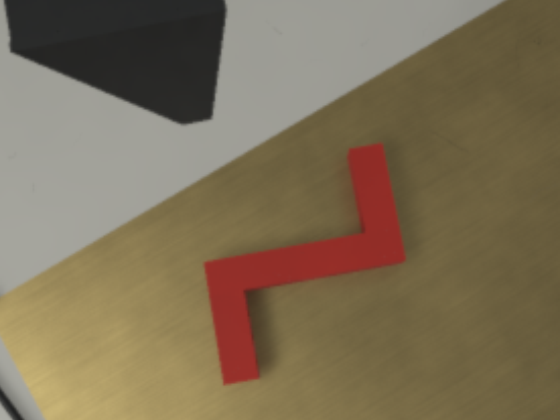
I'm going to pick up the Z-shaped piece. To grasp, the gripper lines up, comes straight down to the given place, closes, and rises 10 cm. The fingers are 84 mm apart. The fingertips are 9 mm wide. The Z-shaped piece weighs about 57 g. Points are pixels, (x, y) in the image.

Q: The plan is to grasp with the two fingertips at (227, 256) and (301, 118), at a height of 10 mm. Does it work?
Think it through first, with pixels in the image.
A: Way in: a finger hits the Z-shaped piece at (227, 257).
Answer: No.
